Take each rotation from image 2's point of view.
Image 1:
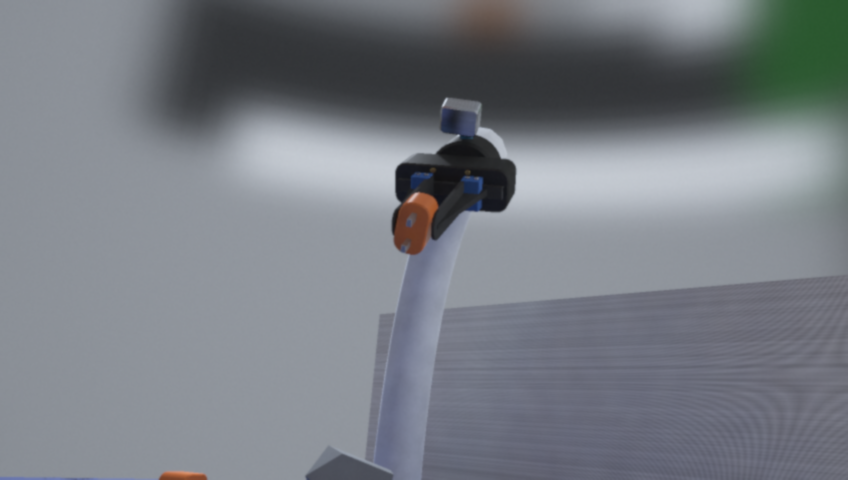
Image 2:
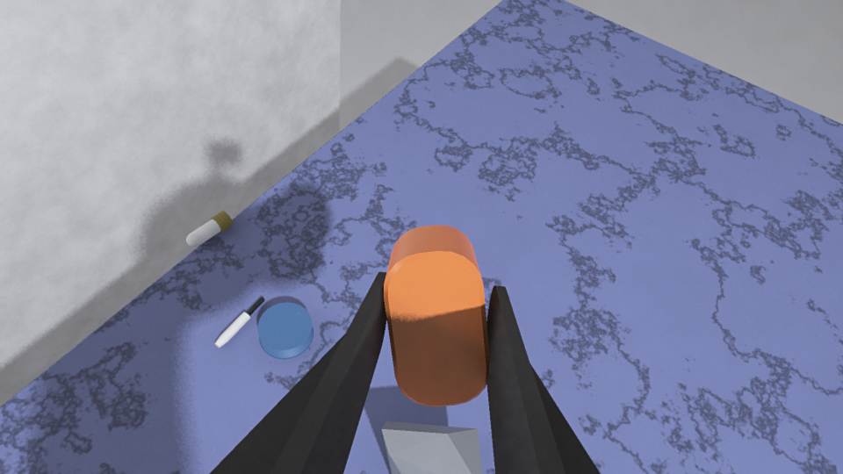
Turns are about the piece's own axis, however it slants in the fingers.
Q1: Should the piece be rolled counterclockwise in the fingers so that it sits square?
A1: No
